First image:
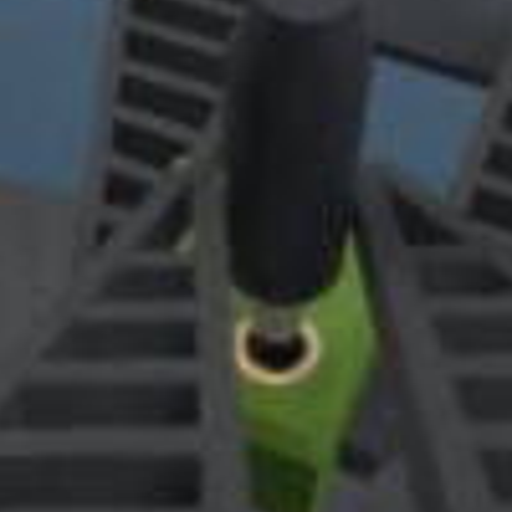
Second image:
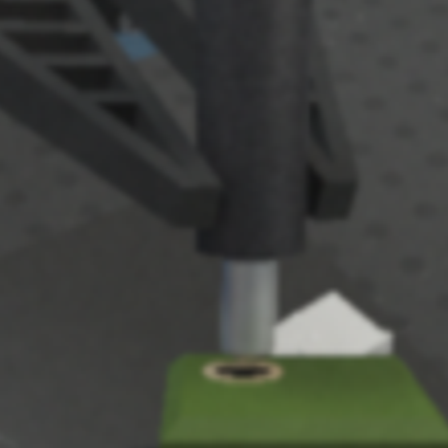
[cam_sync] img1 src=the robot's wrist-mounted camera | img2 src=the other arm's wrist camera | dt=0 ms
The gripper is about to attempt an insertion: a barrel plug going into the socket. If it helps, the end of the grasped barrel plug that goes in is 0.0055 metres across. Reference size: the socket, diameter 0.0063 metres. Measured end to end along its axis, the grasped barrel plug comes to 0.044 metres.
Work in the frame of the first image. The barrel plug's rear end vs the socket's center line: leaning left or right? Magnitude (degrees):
0.0°
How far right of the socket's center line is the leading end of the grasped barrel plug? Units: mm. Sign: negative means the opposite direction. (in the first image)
-0.2
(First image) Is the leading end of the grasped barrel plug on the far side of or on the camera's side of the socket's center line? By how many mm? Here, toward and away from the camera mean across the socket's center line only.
1.4 mm to the far side
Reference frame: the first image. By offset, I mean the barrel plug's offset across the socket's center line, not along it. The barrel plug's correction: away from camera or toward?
Toward the camera.
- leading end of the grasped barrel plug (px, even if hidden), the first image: [276, 322]
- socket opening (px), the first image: [276, 345]
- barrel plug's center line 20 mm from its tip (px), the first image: [287, 192]
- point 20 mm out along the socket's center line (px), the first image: [287, 219]
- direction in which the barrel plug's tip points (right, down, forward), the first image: [0.02, 0.61, 0.79]
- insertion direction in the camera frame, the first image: [0.02, 0.61, 0.79]
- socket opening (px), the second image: [242, 371]
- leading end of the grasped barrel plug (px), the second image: [248, 356]
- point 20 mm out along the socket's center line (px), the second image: [244, 177]
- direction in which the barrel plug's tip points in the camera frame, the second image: [0.00, 0.95, 0.31]
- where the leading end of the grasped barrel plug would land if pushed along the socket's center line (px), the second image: [248, 374]
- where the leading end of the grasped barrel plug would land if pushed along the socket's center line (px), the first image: [275, 333]
